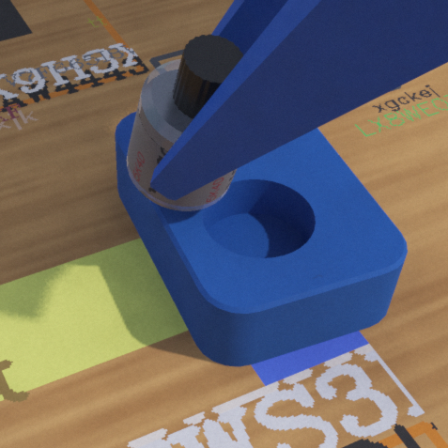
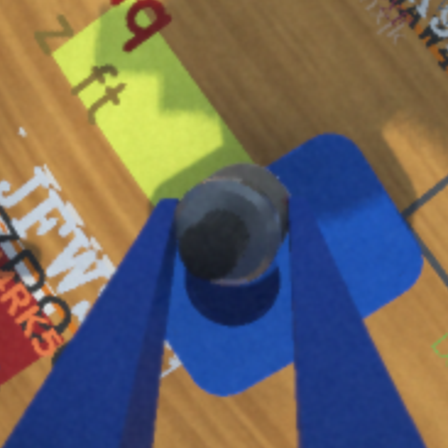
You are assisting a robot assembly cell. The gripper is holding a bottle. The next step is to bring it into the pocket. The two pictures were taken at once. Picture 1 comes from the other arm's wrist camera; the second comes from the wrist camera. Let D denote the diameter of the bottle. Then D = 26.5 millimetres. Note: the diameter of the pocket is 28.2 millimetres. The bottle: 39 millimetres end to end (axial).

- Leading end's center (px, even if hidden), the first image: (178, 171)
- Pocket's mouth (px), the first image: (258, 217)
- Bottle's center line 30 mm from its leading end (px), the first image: (205, 87)
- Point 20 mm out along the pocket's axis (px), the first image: (267, 153)
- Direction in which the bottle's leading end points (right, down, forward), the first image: [-0.18, 0.43, 0.88]
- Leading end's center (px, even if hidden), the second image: (246, 208)
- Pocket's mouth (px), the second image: (232, 280)
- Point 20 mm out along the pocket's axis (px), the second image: (226, 292)
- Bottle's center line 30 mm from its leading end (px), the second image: (218, 240)
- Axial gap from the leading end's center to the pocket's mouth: 7.3 mm
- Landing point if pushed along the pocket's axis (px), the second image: (248, 207)
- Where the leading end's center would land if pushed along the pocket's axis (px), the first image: (177, 193)
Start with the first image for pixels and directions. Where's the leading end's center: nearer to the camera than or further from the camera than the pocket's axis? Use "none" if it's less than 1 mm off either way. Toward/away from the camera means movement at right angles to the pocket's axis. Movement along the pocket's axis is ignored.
Further
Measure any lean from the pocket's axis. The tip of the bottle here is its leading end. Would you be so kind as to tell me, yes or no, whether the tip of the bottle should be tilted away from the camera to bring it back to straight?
No
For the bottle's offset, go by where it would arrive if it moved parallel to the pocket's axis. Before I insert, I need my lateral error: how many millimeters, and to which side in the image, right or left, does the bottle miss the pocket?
20.9 mm, left
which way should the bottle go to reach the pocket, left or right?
right
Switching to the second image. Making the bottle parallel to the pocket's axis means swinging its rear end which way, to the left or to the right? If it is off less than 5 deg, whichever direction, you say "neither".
Right
